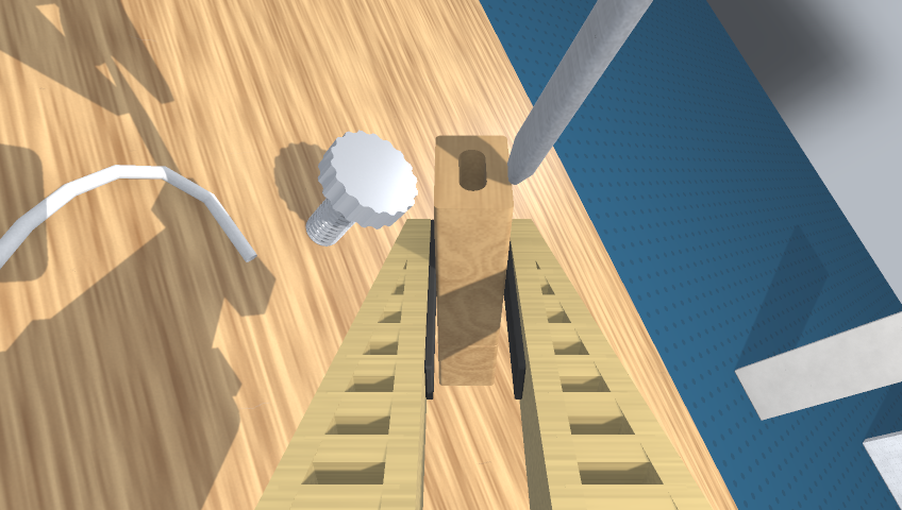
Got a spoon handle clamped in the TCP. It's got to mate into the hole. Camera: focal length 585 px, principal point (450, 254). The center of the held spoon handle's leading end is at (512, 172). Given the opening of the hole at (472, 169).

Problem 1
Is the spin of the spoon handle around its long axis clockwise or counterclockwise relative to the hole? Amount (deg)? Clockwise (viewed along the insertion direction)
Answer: 0°
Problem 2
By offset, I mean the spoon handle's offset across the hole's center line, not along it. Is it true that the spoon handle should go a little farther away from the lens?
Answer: Yes
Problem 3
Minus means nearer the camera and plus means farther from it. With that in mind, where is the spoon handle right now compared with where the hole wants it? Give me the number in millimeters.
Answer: -1 mm
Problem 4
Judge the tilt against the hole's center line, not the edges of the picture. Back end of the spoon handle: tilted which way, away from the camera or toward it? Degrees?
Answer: Toward the camera, 5°
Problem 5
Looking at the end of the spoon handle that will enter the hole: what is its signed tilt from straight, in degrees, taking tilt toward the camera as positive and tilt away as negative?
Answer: -5°
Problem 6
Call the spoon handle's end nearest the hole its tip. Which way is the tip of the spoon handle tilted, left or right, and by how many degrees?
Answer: Left, 20 degrees
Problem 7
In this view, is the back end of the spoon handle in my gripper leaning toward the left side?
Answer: No
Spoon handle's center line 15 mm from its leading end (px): (561, 97)
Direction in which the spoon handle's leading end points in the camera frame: [-0.33, 0.53, 0.78]
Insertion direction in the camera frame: [0.00, 0.66, 0.75]
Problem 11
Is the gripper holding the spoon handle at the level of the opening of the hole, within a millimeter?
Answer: Yes
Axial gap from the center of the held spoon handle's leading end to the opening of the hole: 1 mm
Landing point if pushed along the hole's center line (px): (512, 177)
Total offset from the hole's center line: 6 mm
